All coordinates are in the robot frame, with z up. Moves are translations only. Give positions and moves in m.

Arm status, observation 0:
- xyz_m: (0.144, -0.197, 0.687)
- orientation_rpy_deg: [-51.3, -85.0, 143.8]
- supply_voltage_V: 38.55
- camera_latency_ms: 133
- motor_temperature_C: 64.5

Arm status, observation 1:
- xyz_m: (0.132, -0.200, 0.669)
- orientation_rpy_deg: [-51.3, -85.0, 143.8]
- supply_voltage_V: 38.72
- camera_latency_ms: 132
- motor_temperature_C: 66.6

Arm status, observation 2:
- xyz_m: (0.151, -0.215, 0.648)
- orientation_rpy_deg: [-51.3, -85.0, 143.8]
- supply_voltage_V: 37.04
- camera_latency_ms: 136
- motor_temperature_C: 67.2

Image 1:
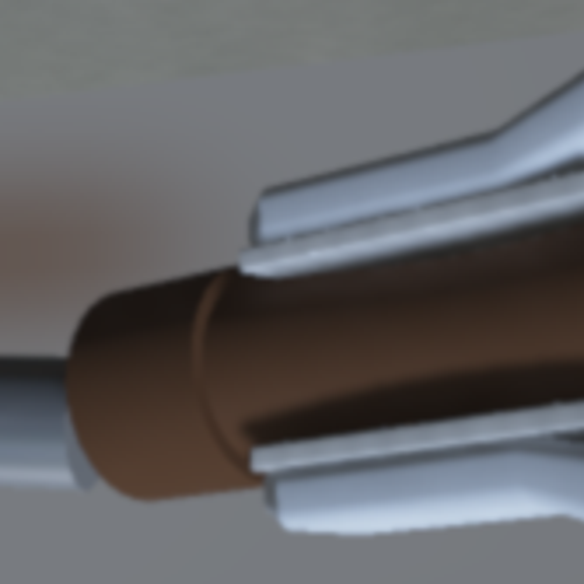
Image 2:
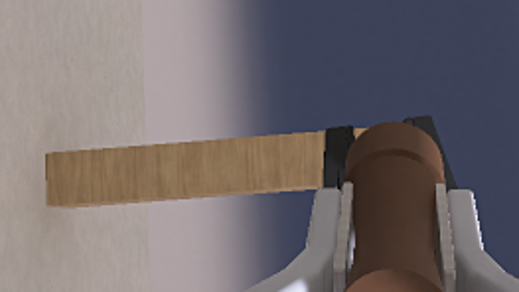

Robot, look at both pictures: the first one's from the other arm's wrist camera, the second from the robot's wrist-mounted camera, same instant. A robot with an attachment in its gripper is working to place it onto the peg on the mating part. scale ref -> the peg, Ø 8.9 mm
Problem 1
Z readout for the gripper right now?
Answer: 0.648 m
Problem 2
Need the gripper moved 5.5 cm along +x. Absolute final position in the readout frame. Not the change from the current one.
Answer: (0.206, -0.215, 0.648)
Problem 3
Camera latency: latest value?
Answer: 136 ms
